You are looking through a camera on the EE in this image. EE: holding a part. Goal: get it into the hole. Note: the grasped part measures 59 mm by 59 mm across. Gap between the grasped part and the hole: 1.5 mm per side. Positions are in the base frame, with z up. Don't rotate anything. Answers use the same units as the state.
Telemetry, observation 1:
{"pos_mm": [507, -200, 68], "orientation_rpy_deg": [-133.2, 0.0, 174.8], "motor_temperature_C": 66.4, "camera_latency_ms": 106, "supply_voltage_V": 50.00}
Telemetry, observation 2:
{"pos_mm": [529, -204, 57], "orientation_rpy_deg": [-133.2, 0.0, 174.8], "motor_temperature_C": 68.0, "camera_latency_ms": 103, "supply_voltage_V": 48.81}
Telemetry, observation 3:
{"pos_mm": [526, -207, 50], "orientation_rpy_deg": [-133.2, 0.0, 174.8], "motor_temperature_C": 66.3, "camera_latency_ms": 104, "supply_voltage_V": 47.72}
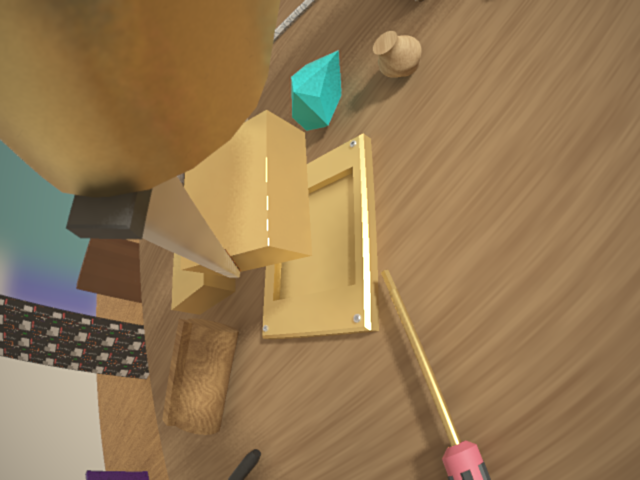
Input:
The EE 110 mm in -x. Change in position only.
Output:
[-110, 0, 0]

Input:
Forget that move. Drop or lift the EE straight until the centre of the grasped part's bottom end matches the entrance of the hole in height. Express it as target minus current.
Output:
[0, 0, -34]

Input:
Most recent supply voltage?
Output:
47.72 V
